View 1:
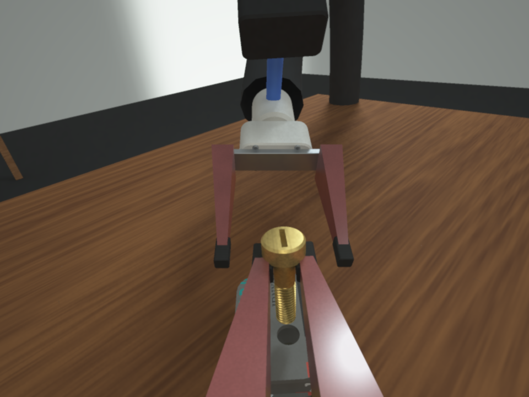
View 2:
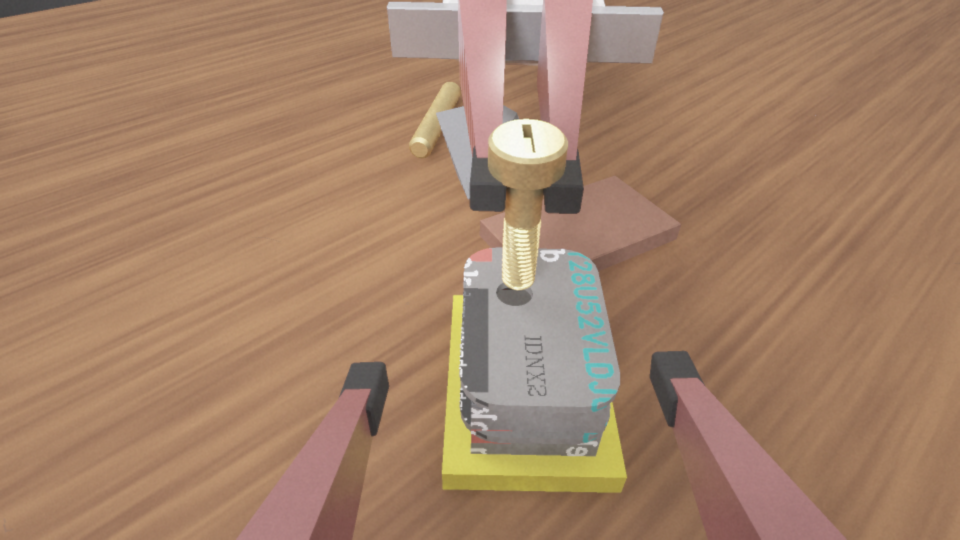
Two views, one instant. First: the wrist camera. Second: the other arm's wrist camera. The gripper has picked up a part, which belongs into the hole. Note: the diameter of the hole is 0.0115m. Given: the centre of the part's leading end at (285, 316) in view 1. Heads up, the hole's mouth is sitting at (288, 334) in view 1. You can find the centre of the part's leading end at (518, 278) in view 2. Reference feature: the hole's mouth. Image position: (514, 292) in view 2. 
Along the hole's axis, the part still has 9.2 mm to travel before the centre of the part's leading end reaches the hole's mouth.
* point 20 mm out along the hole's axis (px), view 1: (286, 307)
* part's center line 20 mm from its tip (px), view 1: (284, 286)
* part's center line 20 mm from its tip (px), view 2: (522, 227)
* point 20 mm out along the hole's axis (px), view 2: (518, 243)
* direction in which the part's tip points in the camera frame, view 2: [0.00, 0.71, 0.71]
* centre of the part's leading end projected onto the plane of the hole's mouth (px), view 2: (516, 300)
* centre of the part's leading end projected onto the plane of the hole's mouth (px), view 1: (286, 328)
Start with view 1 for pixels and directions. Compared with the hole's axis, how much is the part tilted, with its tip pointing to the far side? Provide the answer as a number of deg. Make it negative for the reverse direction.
-3
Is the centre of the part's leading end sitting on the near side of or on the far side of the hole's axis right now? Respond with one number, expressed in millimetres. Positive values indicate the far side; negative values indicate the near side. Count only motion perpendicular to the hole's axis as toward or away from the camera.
+3
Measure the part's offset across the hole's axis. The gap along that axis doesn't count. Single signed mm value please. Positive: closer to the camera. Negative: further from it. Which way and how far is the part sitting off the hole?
-3
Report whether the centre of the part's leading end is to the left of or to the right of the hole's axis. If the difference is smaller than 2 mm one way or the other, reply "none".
none
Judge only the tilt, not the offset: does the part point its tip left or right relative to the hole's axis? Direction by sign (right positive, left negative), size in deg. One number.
-1
